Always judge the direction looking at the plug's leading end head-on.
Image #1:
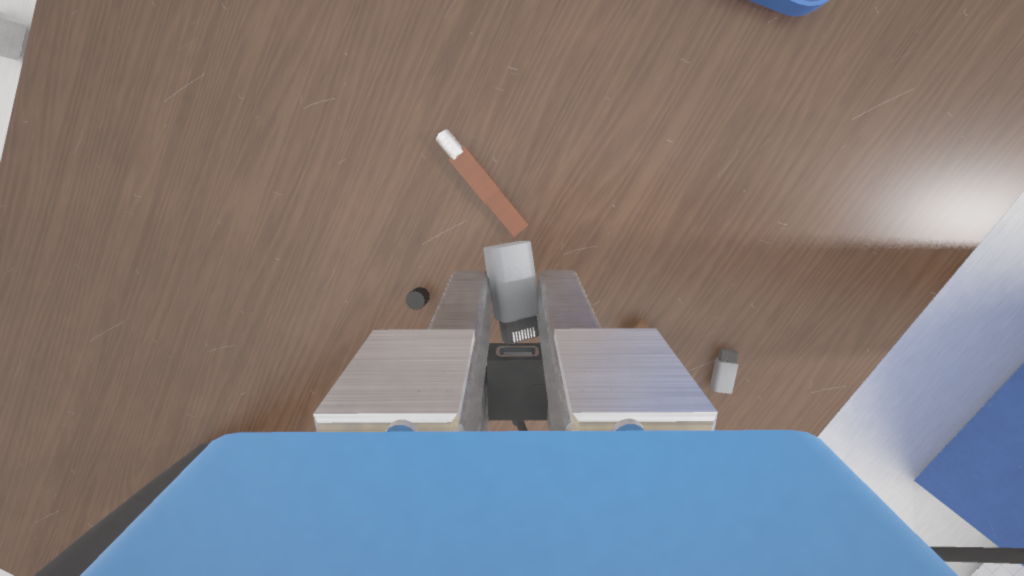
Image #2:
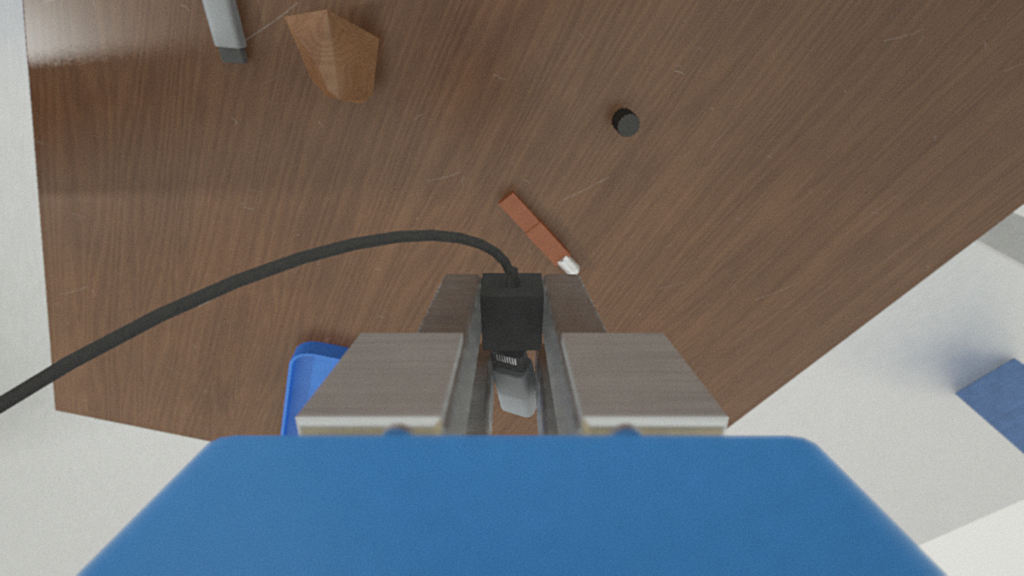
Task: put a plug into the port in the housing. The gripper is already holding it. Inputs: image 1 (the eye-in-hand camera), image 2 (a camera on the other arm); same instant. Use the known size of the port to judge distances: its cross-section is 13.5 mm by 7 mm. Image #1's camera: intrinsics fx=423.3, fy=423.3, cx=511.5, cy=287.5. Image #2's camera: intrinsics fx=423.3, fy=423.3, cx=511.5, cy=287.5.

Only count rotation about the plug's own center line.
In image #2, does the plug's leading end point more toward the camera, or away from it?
Toward
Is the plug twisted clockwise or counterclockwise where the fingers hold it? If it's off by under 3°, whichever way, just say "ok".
Clockwise
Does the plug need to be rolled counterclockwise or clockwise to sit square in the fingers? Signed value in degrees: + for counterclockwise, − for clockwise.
+25
